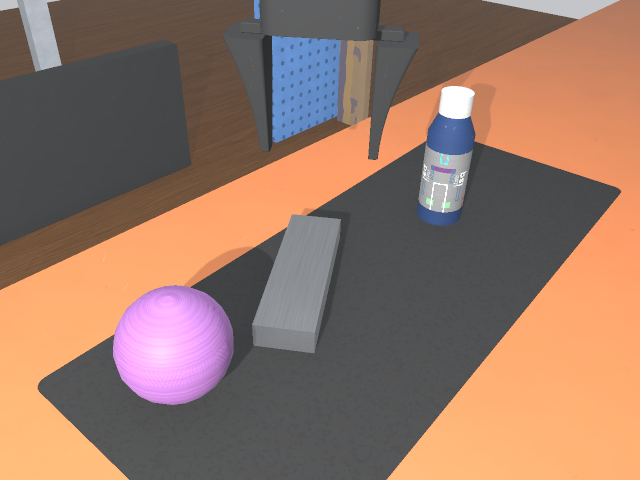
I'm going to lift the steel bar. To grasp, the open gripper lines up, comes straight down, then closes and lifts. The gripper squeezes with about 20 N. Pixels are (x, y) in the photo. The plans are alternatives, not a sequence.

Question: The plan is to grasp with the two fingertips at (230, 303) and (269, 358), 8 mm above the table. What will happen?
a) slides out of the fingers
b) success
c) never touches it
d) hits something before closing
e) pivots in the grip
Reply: a

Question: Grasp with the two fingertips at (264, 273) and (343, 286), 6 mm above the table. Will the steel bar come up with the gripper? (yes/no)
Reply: yes

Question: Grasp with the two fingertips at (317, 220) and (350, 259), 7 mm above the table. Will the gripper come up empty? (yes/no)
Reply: yes

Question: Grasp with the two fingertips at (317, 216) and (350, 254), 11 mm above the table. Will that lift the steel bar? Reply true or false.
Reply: false

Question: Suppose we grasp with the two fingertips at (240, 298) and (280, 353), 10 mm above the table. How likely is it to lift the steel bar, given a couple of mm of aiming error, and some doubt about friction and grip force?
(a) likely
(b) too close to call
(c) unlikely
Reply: c

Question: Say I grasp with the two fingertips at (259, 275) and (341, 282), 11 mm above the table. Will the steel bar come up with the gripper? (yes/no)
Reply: yes

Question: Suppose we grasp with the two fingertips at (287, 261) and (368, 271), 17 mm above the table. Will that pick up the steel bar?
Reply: No.

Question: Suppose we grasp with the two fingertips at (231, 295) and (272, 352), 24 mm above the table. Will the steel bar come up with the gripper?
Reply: No

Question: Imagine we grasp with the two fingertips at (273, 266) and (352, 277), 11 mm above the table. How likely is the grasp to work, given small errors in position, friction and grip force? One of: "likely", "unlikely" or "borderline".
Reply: likely

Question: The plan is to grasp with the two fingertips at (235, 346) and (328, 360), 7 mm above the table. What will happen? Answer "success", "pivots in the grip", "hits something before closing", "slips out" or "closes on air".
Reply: hits something before closing
